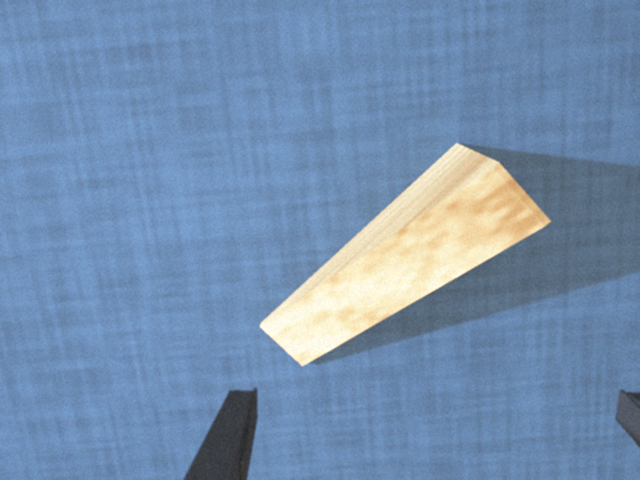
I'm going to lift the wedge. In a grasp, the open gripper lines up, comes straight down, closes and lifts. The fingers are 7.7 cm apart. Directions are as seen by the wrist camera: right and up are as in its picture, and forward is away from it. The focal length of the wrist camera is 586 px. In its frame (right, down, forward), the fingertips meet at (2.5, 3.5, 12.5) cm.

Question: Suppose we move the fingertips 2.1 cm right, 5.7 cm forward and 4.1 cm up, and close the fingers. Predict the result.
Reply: It's held firmly, and lifts cleanly.

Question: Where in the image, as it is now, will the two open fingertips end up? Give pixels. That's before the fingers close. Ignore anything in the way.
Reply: (345, 219) and (592, 221)

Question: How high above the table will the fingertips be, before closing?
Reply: 2.7 cm
